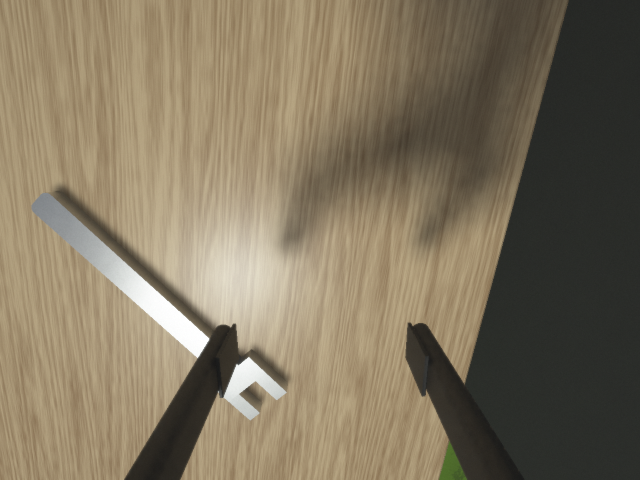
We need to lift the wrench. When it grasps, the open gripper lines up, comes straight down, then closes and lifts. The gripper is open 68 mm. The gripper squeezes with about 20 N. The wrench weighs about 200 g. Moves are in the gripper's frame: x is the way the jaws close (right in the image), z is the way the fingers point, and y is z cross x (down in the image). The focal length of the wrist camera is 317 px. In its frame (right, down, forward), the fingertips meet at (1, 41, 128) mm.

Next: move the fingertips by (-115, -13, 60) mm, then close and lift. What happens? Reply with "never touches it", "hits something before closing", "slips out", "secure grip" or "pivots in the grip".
secure grip

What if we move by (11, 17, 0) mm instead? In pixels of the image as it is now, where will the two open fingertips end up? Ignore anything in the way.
(267, 376) and (429, 375)

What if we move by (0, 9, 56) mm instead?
(263, 300) and (380, 299)

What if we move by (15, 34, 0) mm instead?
(277, 410) and (435, 409)

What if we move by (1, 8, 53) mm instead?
(264, 301) and (383, 300)

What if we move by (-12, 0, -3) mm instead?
(205, 345) and (377, 343)

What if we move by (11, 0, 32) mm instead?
(276, 305) and (412, 304)

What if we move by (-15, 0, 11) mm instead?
(210, 327) and (365, 325)

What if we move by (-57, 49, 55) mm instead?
(173, 361) and (284, 360)
